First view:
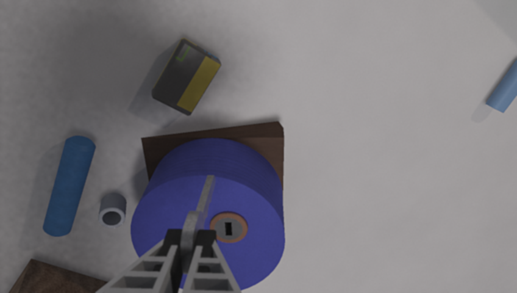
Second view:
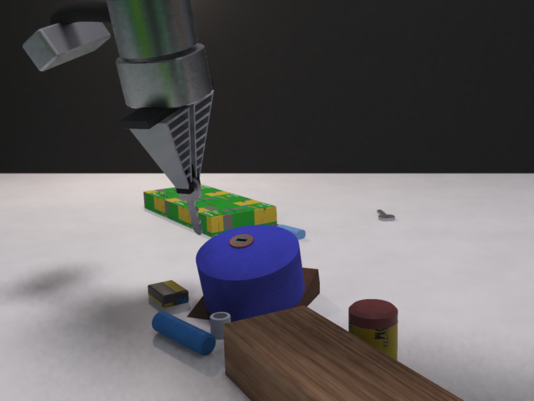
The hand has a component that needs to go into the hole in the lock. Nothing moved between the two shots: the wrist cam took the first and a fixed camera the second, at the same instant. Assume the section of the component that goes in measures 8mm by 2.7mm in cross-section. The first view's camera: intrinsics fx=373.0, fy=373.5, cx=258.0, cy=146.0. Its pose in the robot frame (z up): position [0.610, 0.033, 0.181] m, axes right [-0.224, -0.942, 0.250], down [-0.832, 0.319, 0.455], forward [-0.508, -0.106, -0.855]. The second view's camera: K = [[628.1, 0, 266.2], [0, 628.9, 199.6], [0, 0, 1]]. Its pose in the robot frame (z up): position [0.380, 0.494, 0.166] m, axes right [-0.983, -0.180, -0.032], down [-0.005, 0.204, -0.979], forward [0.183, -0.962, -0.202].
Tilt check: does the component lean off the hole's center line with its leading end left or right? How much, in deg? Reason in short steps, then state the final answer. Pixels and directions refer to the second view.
Leading end at (200, 234)
30 mm back along its center line: (191, 200)
If it were straight, that would be at (192, 199)
The difference has a component of 1.2 px left
At about 1.33 px/mm, that's 1.2 / 1.33 = 0.9 mm
Its back end leans asin(0.9 / 30) = 2° that way, so its leading end points right
Answer: Right, 2 degrees
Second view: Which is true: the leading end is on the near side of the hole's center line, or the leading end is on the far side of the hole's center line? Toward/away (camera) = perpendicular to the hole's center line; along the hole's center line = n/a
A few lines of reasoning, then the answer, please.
The second view: leading end at (200, 234), hole at (241, 240)
The first view: leading end at (212, 179), hole at (228, 228)
Let g be the gap along the axis, d the offset away from the second view's camera, and s the offset to the right in the second view
s ≈ -30.4 mm
In the second view it looks 10.4 mm out along the axis: 0.87 g + 0.49 d + 0.02 s = 10.4
In the first view it looks -19.9 mm out along the axis: 0.66 g - 0.49 d + 0.58 s = -19.9
Solving: g = 5.7 mm, d = 12.3 mm
Answer: Far side
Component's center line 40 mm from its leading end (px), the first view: (193, 242)
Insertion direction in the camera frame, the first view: [0.02, -0.47, 0.88]
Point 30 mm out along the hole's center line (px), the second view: (235, 205)
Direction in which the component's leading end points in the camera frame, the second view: [0.17, 0.88, 0.45]
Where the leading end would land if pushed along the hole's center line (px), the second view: (201, 240)
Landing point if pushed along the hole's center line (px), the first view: (213, 172)
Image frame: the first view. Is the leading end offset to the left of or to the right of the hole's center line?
Left
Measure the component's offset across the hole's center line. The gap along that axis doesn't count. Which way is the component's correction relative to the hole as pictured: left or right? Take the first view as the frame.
Right
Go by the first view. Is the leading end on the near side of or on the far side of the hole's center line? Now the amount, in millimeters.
Near side, 30.7 mm
